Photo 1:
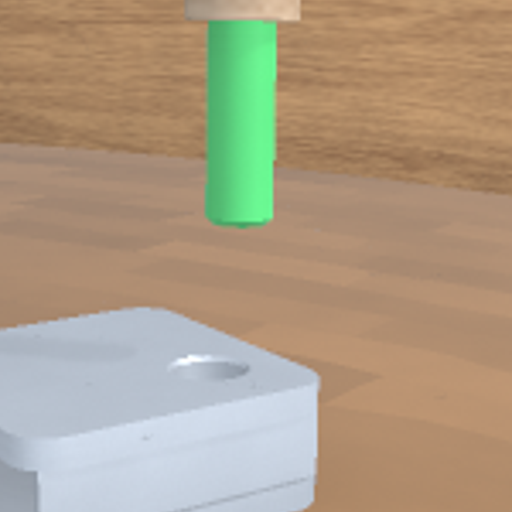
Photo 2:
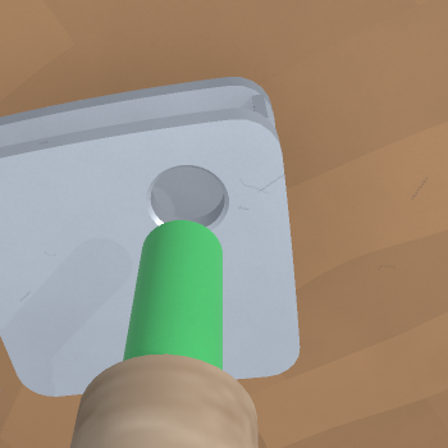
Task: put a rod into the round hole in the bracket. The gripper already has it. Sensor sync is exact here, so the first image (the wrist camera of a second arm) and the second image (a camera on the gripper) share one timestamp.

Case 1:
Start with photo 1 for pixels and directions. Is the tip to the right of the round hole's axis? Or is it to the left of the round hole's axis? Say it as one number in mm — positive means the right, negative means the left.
7.1

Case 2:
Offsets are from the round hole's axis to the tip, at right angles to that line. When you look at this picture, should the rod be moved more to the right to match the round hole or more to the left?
left

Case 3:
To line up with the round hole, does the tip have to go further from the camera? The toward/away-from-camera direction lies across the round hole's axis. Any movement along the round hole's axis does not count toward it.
No

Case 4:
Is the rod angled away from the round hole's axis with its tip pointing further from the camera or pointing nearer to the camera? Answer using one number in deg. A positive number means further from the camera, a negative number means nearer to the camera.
-1

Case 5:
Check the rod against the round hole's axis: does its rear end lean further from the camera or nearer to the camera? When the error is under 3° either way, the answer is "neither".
neither
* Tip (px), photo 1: [238, 223]
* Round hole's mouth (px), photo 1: [208, 367]
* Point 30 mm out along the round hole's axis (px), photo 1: [208, 247]
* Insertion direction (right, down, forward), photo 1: [0.01, 0.92, 0.38]
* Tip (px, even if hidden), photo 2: [182, 250]
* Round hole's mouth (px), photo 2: [187, 201]
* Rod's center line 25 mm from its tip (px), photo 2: [176, 325]
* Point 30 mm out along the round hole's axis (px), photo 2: [184, 268]
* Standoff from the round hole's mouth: 35.3 mm
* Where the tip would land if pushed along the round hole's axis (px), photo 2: [186, 173]
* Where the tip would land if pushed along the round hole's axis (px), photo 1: [237, 364]
